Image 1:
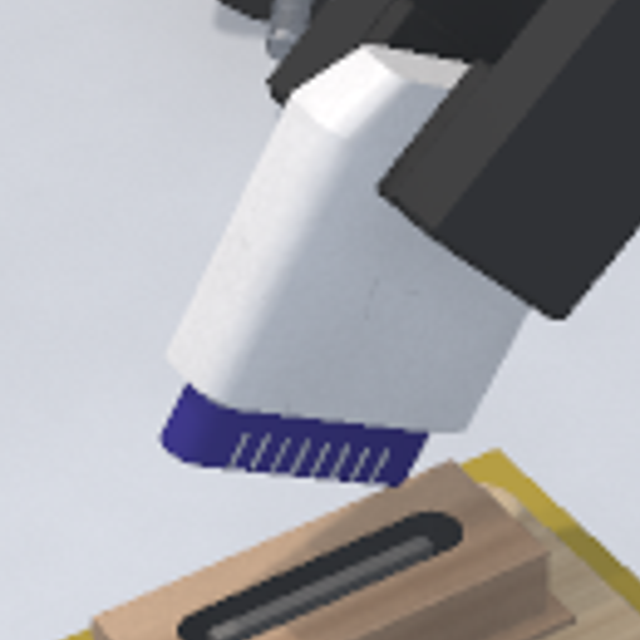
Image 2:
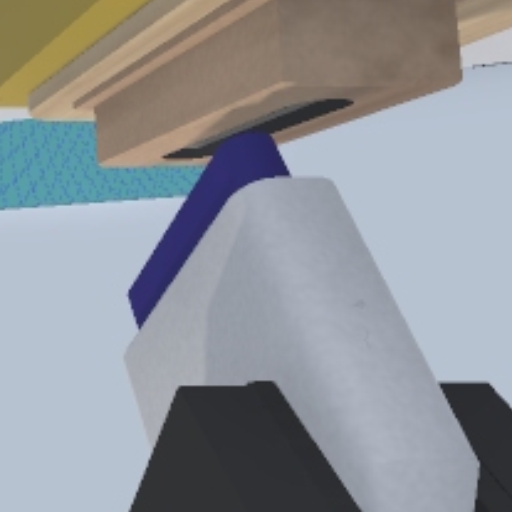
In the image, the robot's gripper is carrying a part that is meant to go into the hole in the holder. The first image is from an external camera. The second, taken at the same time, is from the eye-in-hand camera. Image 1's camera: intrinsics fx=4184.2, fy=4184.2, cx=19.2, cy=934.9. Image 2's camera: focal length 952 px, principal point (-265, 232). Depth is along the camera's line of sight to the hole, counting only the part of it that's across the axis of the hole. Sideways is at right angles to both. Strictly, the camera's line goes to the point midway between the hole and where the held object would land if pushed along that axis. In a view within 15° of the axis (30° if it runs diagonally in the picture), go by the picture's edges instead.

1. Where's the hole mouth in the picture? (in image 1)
(322, 580)

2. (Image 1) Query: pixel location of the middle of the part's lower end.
(283, 462)

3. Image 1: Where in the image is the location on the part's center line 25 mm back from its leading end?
(401, 230)

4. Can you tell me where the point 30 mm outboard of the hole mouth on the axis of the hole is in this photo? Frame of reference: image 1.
(325, 330)

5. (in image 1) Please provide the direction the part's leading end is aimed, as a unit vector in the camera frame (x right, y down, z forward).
[-0.40, 0.79, 0.46]

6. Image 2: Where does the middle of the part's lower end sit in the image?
(192, 225)

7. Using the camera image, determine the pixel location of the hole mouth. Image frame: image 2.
(244, 133)

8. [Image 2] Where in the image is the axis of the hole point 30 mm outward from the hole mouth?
(264, 409)

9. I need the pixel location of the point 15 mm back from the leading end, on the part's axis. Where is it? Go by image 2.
(238, 345)

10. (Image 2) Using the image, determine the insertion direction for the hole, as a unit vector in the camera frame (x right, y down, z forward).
[-0.01, -0.99, 0.11]

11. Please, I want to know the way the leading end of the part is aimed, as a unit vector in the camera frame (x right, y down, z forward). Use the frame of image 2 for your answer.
[-0.02, -0.80, 0.60]

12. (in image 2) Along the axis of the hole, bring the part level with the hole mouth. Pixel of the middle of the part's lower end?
(186, 134)

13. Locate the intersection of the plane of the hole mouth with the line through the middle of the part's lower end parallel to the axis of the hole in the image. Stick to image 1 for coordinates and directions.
(283, 543)

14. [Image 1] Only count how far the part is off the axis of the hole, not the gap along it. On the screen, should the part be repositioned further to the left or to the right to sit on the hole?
It should be repositioned further to the right.

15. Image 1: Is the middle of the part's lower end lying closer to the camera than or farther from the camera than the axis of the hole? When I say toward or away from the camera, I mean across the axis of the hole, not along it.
farther

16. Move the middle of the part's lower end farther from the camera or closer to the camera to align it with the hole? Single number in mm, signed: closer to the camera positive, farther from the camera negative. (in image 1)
+5.3

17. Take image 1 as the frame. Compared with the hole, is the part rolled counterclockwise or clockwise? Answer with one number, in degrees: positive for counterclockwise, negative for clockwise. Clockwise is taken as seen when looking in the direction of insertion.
0

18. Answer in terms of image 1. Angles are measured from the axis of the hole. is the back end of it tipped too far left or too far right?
right

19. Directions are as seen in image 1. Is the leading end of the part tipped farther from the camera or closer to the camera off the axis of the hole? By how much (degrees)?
closer, 18°

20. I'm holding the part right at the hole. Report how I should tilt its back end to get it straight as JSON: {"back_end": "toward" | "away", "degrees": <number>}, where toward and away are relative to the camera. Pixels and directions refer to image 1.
{"back_end": "toward", "degrees": 18}

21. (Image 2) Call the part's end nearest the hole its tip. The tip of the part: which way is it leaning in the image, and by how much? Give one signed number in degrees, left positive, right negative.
14°
